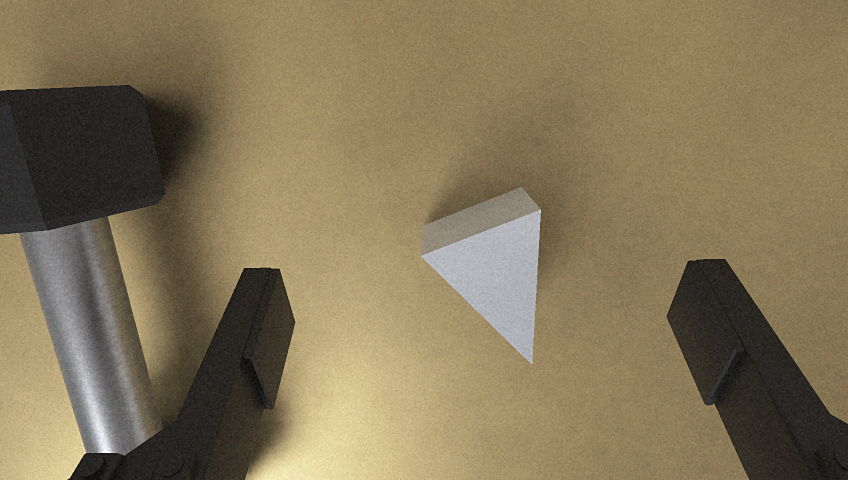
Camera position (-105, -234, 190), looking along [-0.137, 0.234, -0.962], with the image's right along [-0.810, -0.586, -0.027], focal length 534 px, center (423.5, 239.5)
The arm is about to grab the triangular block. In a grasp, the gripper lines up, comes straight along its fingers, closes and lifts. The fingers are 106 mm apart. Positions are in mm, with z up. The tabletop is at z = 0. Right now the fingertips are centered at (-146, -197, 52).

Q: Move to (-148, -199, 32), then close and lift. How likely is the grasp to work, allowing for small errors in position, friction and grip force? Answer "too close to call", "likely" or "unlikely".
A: too close to call
